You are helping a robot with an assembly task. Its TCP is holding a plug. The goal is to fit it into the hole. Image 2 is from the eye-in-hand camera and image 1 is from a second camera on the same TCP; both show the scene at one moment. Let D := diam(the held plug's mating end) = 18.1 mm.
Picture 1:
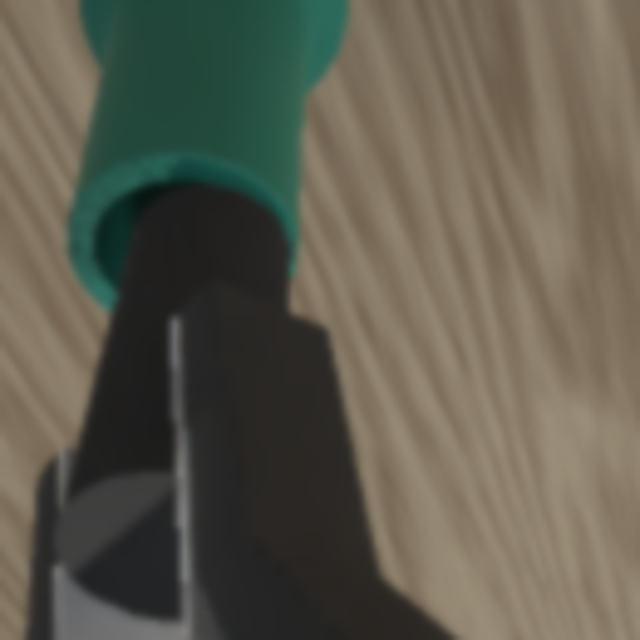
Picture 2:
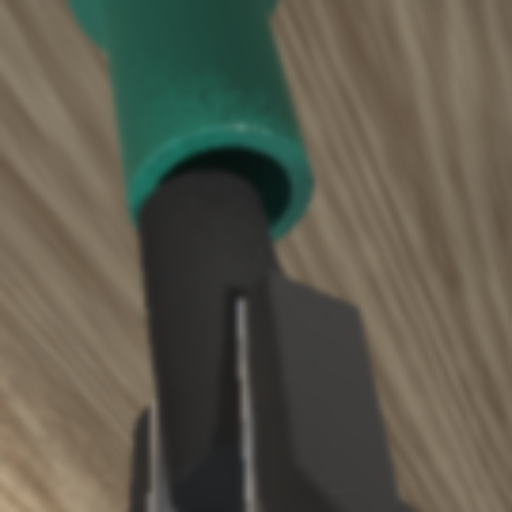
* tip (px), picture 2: (199, 217)
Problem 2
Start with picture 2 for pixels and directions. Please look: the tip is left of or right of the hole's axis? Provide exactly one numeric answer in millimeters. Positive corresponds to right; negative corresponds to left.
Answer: -3
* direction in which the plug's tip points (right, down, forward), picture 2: [-0.16, -0.81, 0.56]
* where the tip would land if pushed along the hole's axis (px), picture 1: (211, 242)
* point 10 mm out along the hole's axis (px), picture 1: (172, 315)
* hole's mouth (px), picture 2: (221, 200)
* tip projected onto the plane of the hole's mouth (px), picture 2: (197, 210)
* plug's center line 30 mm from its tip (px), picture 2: (239, 406)
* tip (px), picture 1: (210, 250)
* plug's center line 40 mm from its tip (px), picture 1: (168, 547)
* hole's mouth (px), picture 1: (181, 252)
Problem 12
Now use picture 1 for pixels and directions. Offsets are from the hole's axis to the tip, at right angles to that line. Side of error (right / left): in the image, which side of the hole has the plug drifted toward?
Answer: Right
